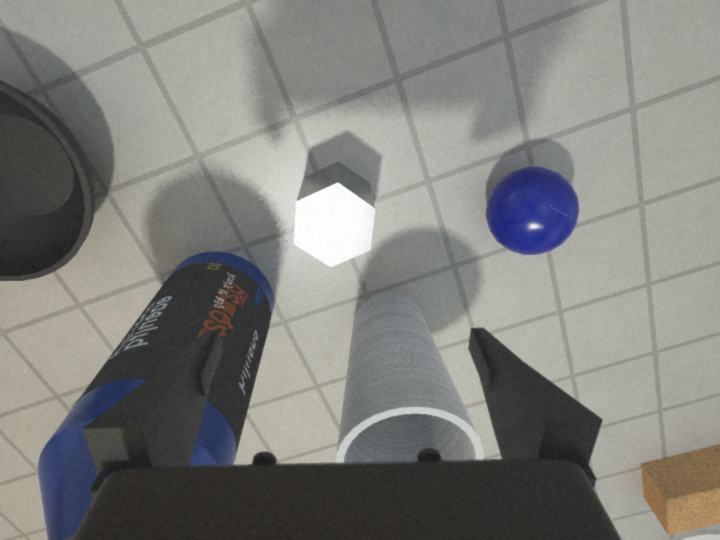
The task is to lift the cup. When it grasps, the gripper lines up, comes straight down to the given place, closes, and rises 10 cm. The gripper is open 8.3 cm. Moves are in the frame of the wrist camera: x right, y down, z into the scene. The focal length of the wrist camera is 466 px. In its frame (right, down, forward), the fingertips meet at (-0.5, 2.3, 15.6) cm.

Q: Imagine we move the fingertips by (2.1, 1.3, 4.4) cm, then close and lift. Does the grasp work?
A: No.
